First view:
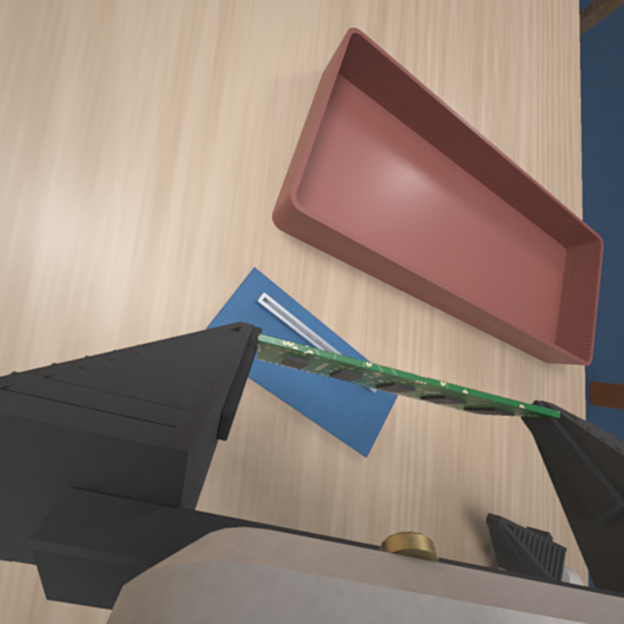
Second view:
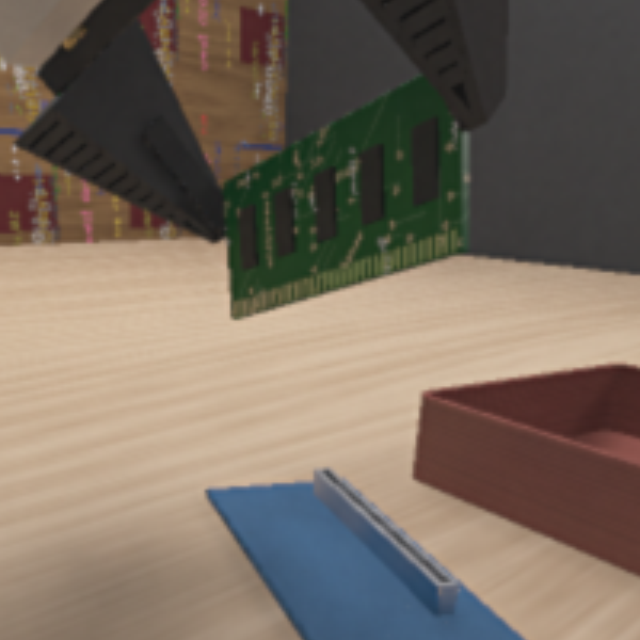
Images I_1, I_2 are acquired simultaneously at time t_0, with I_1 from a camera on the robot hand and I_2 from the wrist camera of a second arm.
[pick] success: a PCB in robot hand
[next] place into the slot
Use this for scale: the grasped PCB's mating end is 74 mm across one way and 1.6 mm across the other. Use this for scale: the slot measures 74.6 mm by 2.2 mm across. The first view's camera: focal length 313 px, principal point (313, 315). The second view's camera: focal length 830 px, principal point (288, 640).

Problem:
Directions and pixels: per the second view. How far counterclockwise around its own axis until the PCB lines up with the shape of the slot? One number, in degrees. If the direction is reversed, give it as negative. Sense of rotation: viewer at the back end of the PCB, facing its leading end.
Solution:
-19
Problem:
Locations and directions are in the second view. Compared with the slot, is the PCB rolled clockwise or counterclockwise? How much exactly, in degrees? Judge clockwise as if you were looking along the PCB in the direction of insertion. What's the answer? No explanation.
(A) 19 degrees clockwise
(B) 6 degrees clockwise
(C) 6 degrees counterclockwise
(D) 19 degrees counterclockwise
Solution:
D
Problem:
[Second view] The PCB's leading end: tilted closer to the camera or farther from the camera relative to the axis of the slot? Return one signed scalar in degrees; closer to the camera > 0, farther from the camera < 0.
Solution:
+17
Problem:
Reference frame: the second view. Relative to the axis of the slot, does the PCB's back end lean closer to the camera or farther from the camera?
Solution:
farther
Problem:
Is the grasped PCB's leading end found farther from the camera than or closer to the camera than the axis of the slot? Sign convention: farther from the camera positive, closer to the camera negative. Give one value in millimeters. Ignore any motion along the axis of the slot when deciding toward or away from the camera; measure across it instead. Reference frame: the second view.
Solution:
-5
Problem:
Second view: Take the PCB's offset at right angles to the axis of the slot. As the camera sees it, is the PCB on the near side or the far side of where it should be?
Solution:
the near side
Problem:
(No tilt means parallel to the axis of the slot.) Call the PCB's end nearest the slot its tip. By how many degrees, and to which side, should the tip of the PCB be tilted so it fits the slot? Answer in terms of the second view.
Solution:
7° to the left
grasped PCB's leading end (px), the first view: (370, 385)
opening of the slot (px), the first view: (323, 346)
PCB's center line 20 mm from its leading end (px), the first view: (397, 381)
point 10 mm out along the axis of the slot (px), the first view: (333, 346)
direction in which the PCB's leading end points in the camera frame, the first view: [-0.18, 0.27, 0.95]
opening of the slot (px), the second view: (376, 517)
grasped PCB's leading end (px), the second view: (330, 292)
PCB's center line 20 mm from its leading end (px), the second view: (326, 188)
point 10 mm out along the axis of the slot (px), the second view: (379, 478)
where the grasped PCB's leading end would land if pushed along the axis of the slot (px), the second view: (317, 521)
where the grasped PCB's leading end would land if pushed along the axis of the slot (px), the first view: (305, 371)
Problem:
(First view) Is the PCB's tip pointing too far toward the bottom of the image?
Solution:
Yes
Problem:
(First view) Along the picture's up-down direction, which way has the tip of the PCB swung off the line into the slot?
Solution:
Downward
